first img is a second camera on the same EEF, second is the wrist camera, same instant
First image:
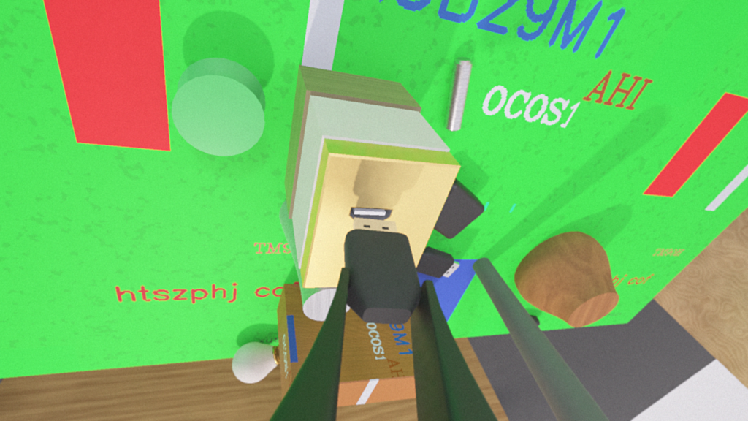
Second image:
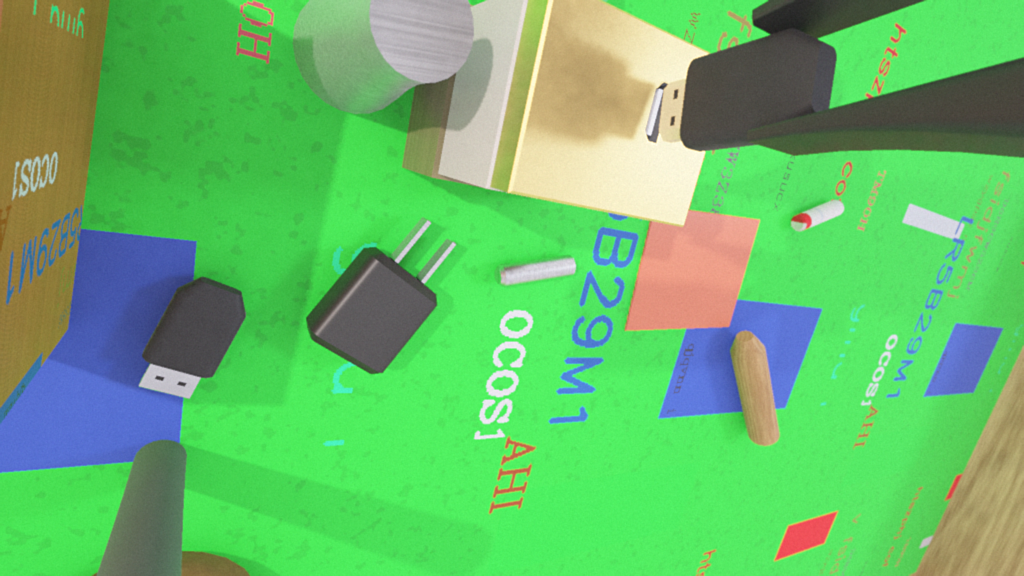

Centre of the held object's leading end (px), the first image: (373, 224)
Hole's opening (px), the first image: (370, 214)
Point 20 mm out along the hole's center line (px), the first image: (386, 255)
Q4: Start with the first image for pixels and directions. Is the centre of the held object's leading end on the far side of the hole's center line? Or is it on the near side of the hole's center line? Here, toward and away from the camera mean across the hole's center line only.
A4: Far side
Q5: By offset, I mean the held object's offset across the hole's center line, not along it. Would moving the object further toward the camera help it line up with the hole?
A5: Yes
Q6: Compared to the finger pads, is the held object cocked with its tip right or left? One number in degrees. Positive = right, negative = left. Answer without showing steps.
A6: -6
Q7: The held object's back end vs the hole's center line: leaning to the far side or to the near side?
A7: Near side
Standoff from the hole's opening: 4.2 mm
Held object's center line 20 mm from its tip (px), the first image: (379, 267)
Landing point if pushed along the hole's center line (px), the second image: (654, 112)
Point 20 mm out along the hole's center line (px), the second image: (722, 113)
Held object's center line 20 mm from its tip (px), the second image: (739, 97)
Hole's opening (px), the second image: (657, 112)
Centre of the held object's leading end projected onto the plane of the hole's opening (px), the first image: (370, 216)
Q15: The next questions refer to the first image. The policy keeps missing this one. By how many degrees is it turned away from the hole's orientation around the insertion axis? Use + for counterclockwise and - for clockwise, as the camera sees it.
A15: 3°
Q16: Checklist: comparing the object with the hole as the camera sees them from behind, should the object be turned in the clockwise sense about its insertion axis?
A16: Yes
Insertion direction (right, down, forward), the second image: [-0.48, -0.30, 0.83]
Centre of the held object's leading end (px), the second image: (666, 112)
